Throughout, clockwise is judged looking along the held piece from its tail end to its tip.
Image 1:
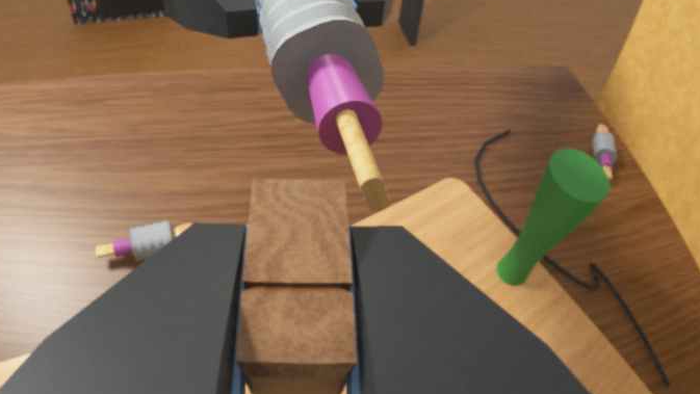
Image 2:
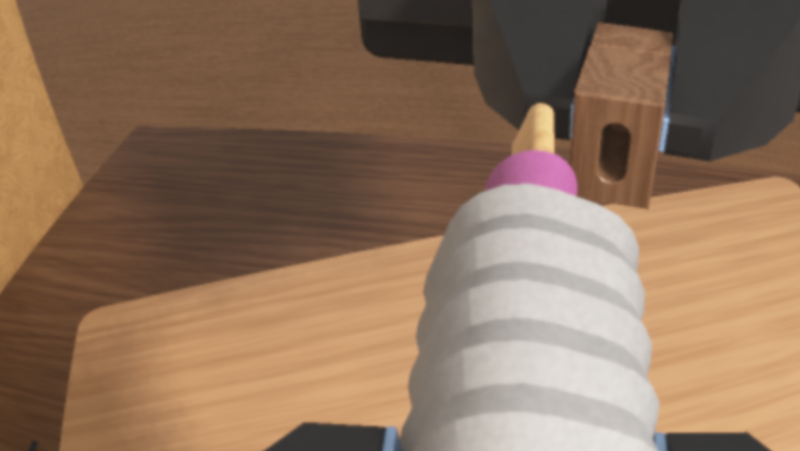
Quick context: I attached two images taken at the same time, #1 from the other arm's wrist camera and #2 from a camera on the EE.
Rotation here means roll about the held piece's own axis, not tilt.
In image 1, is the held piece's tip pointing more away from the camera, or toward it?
toward
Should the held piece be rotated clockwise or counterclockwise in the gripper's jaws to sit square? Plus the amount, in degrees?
22 deg counterclockwise
